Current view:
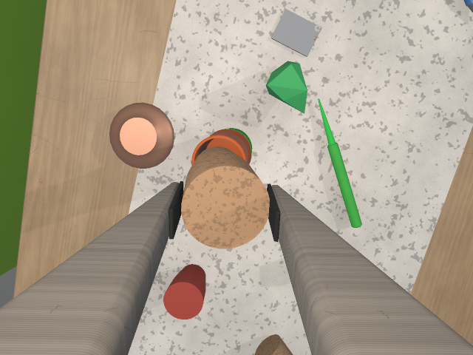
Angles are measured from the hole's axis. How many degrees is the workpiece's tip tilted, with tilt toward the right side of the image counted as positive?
-9°
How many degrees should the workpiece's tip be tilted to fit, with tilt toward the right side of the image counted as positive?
9°
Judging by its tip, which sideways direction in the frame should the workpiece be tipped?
Right
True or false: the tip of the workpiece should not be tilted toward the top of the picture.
True
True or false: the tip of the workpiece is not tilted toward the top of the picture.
False
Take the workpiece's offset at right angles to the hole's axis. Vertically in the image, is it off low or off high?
High
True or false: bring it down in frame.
True
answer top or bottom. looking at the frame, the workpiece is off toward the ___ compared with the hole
top
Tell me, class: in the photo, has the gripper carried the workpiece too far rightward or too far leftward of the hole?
It has carried it too far rightward.
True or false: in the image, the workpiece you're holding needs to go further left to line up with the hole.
True
